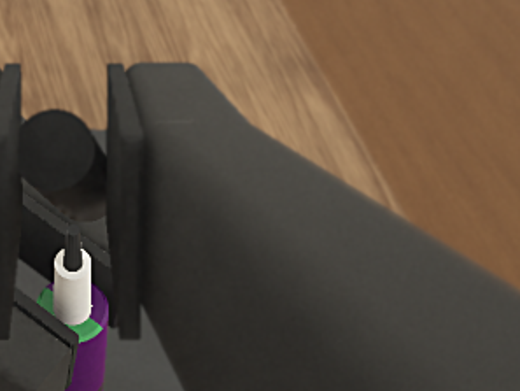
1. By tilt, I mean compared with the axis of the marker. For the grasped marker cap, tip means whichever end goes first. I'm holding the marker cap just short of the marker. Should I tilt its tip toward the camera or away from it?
Toward the camera.
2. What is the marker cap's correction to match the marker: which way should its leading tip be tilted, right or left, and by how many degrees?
Left, 8 degrees
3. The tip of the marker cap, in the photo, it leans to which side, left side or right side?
right
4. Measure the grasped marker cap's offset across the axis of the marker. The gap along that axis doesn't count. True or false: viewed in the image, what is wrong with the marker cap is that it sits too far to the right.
True
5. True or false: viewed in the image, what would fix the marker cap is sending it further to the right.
False
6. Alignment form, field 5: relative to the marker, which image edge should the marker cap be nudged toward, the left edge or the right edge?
Left edge
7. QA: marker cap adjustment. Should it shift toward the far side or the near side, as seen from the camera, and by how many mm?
Far side, 1.4 mm
